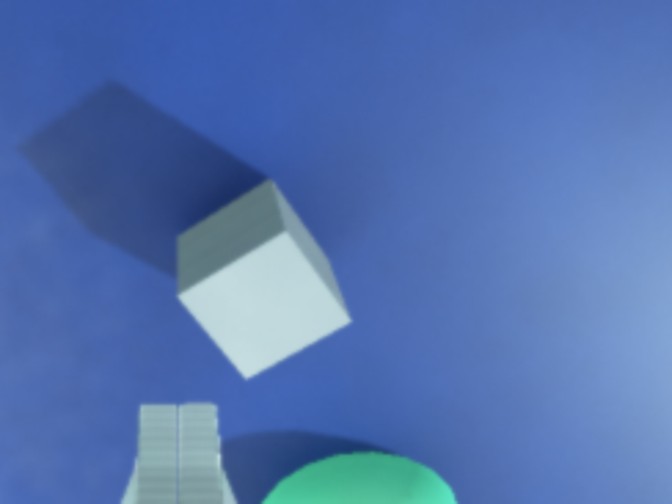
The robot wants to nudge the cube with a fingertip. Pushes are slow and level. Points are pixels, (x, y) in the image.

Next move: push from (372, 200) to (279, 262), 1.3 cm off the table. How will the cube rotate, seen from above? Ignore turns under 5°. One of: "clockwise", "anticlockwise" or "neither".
neither
